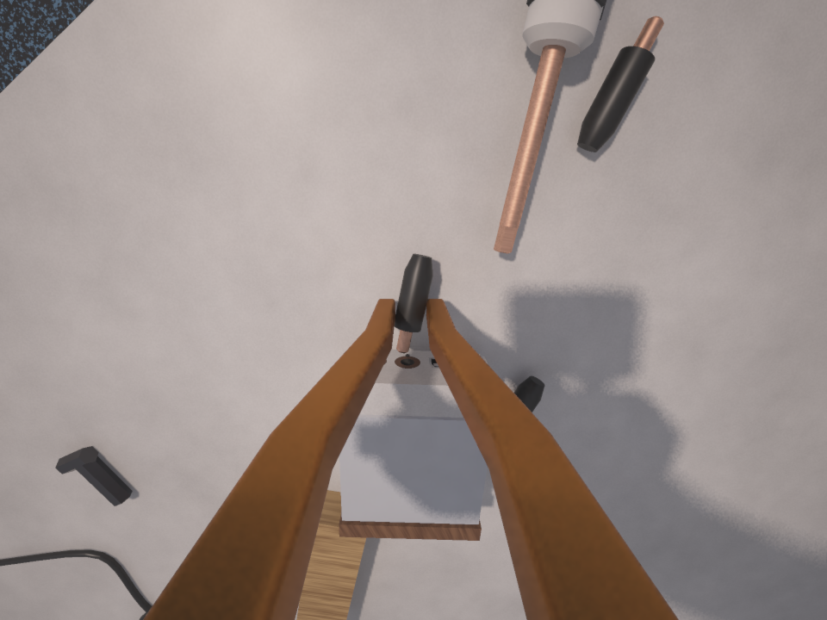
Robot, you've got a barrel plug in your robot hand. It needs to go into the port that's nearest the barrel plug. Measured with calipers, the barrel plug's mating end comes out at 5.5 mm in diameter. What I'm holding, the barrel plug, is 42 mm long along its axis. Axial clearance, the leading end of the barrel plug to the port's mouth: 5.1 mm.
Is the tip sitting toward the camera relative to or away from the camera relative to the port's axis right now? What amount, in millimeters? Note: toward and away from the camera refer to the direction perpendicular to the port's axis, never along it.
0.0 mm

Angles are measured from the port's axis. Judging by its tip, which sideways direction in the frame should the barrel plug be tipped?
Right

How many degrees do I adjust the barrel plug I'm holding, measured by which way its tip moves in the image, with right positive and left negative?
9.3°

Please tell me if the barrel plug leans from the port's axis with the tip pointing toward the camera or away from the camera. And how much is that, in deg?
Toward, 6.3°

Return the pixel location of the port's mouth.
[407, 362]

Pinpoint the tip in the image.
[402, 351]

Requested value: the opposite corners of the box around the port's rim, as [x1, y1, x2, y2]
[400, 358, 414, 365]

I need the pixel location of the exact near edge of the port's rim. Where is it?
[407, 365]

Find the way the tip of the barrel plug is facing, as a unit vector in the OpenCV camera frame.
[-0.20, 0.95, 0.24]

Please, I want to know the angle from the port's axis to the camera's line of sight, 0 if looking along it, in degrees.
61.6°

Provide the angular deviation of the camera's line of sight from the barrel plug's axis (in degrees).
69.8°

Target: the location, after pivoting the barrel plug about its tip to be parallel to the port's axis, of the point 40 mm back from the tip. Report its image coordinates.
[405, 260]

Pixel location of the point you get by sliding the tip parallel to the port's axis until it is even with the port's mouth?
[401, 361]

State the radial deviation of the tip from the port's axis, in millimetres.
2.5 mm
